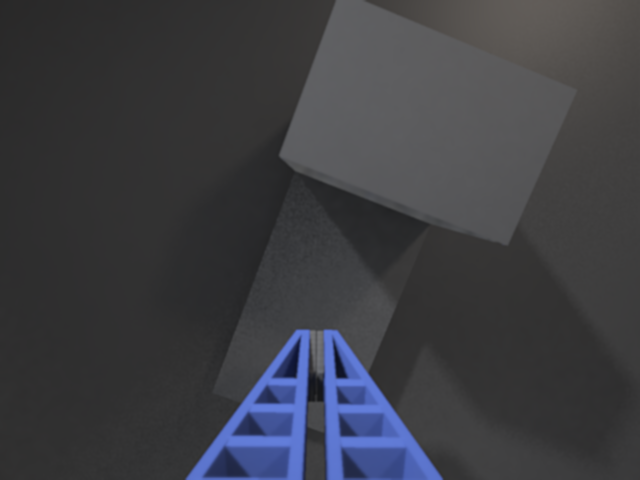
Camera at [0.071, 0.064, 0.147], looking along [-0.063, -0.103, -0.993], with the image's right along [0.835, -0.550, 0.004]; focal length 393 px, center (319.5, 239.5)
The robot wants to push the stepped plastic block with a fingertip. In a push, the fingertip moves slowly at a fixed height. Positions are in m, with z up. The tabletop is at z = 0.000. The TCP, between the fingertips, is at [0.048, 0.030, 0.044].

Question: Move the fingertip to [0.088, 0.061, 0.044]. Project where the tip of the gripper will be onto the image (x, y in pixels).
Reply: [377, 167]

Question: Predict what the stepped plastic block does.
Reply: It slides along with almost no turn.

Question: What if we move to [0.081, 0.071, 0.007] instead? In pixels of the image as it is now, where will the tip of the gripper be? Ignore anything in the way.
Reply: [329, 159]

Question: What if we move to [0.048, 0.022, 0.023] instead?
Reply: [329, 338]

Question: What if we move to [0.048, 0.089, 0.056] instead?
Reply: [172, 154]

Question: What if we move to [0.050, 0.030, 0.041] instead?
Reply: [321, 336]

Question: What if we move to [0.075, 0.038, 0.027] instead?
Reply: [375, 256]

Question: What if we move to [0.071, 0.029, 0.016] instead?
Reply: [374, 279]

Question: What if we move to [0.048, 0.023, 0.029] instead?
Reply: [329, 343]
